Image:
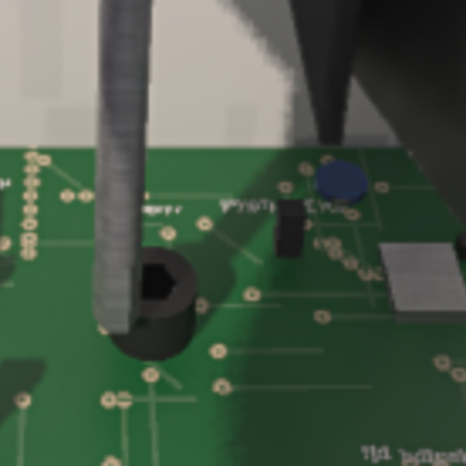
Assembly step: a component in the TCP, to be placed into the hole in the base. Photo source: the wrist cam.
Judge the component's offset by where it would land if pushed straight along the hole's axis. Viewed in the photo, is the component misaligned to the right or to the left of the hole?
Left
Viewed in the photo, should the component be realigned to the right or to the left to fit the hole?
Right
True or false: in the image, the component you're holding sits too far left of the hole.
True
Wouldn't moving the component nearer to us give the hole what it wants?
No
